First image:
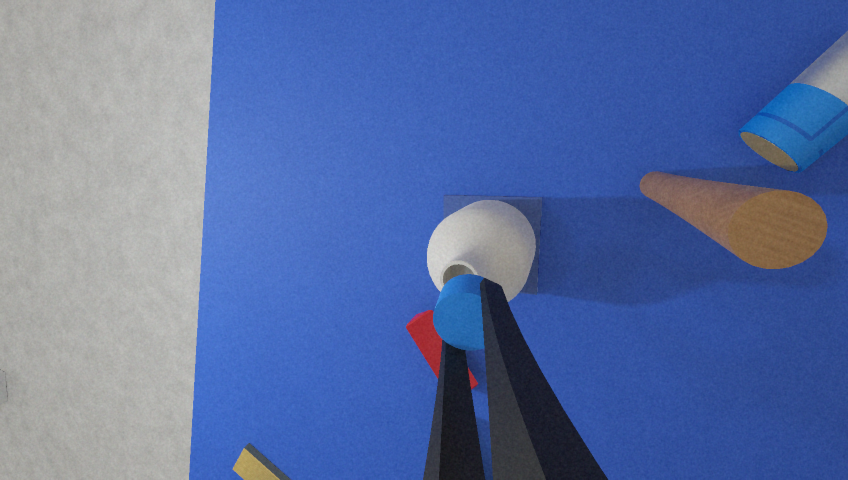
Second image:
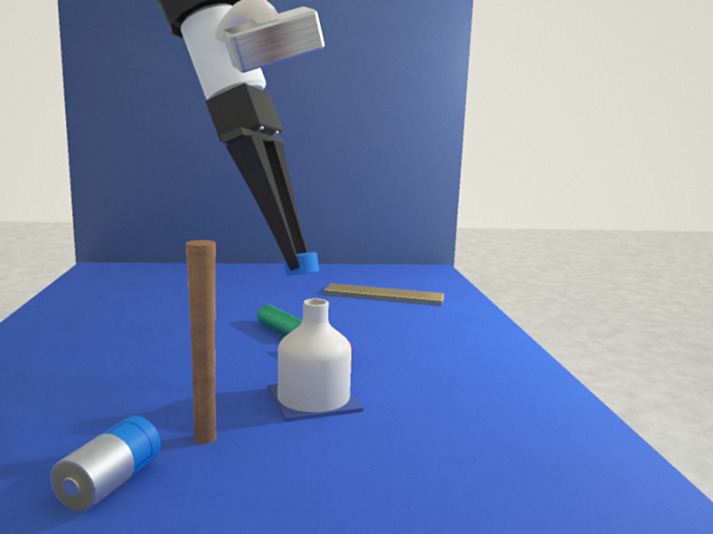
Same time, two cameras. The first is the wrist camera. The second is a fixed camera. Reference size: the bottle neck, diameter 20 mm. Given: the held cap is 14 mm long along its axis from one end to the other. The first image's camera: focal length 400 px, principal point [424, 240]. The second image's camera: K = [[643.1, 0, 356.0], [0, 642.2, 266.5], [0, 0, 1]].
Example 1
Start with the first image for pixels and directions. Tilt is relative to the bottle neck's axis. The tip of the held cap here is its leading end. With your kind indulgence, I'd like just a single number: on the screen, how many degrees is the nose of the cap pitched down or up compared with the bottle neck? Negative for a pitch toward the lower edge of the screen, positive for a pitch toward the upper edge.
+12°
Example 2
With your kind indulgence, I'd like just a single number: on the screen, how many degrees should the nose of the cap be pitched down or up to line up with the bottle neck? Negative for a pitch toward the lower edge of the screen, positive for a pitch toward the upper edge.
-12°
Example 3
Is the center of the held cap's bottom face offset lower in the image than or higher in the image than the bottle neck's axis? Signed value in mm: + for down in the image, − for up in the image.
0.1
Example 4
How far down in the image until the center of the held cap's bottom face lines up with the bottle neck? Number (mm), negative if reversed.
-0.1
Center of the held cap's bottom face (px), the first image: [471, 301]
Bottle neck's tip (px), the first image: [459, 280]
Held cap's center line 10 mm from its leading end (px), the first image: [468, 315]
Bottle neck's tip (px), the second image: [315, 302]
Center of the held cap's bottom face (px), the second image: [302, 272]
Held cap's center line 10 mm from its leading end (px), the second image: [300, 260]
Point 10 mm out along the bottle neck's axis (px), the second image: [316, 290]
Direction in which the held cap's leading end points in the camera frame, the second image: [0.13, 0.99, 0.08]
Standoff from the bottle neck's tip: 24.7 mm
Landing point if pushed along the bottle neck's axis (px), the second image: [301, 302]
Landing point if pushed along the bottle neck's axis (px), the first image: [482, 283]
